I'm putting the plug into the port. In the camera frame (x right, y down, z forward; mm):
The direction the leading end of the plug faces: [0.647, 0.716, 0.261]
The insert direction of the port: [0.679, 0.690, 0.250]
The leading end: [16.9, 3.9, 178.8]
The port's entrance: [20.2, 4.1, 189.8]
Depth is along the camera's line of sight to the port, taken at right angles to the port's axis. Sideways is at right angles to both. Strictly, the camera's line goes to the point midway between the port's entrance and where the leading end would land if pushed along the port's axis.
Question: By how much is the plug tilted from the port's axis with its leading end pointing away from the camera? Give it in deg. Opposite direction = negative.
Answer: 0
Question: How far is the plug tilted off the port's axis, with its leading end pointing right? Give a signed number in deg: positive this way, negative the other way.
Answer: -2
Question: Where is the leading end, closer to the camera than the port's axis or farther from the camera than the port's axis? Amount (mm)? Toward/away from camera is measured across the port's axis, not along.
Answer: 10 mm closer
